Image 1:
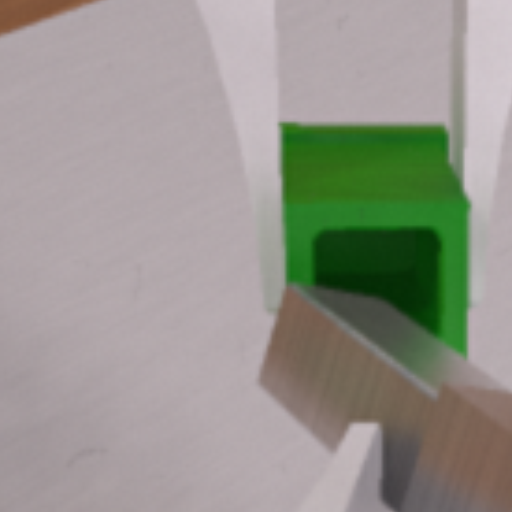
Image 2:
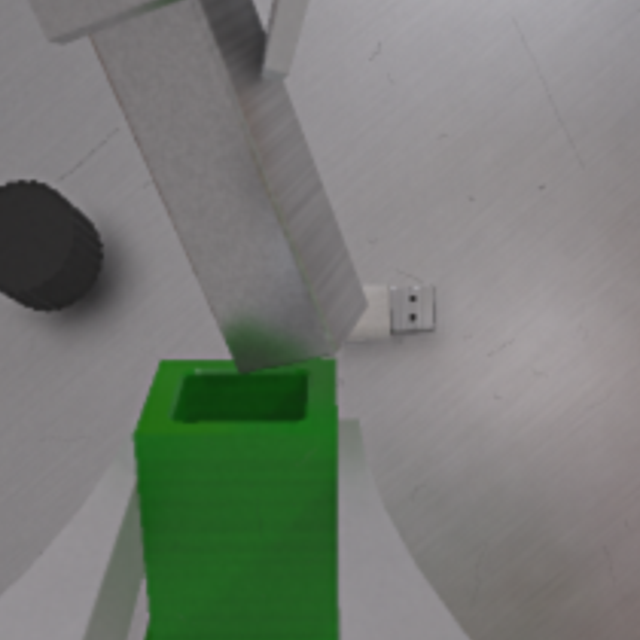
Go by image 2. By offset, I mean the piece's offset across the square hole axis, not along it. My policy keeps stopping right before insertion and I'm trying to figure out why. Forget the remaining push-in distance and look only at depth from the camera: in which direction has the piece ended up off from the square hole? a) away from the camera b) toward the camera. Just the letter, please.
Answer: a
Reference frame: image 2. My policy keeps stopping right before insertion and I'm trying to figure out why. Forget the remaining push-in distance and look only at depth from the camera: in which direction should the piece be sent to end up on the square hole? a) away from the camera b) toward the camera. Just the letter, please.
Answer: b
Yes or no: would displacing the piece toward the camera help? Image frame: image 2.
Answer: Yes
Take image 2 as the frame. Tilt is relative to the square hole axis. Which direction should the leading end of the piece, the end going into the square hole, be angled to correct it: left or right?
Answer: left
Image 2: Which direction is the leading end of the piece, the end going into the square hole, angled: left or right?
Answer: right
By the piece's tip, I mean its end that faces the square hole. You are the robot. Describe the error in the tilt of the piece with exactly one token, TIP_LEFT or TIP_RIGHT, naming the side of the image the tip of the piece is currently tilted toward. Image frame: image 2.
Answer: TIP_RIGHT
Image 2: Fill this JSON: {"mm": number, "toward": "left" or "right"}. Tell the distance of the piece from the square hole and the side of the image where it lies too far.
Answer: {"mm": 8.1, "toward": "right"}
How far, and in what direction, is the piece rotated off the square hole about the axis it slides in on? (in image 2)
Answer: 19 degrees clockwise
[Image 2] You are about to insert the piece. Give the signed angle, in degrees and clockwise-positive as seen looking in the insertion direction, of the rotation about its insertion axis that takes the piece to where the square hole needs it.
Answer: -19°
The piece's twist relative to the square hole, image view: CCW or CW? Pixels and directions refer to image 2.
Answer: CW
